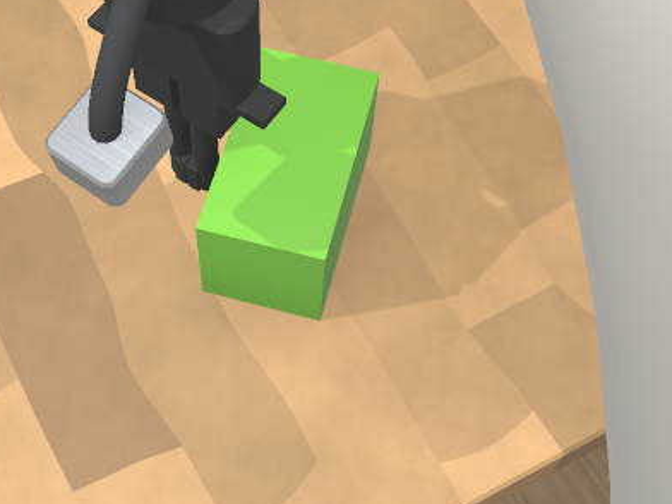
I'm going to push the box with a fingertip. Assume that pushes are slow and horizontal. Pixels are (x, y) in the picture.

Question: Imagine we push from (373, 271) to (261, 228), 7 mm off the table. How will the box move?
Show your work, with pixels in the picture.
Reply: In the picture, it goes mostly left.
The center of mass is at (290, 183). Projected to the push's height, it's at (289, 209).
The push's line passes below the center of mass.
Pushing left, below the center of mass, turns it clockwise.
Answer: It slides, and turns clockwise by about 40° (seen from above).
